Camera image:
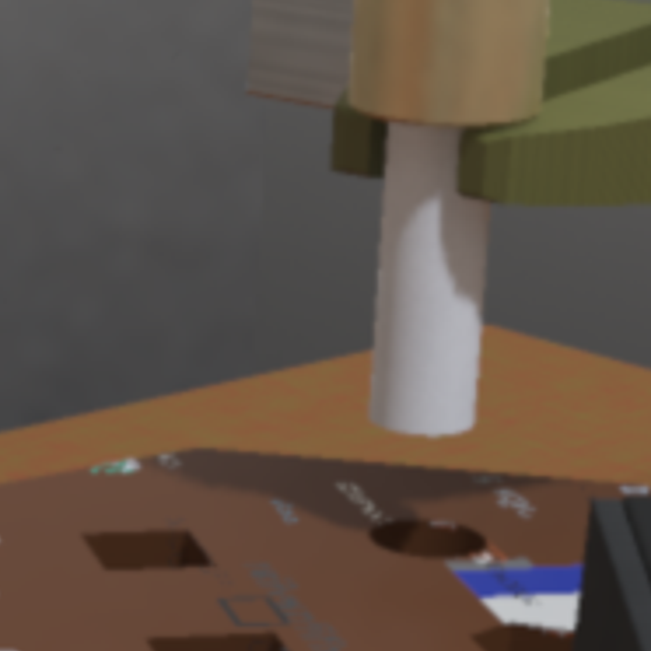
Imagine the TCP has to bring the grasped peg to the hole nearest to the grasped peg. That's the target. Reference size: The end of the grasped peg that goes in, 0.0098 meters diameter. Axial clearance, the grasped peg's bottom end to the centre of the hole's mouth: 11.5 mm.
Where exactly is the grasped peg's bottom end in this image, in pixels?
(421, 419)

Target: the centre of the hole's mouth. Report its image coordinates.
(427, 538)

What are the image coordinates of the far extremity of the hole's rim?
(428, 519)

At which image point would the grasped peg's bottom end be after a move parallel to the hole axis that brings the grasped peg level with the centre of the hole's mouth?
(412, 533)

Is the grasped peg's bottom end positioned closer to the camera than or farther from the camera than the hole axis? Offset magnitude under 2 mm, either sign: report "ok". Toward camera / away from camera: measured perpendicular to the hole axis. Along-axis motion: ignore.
ok
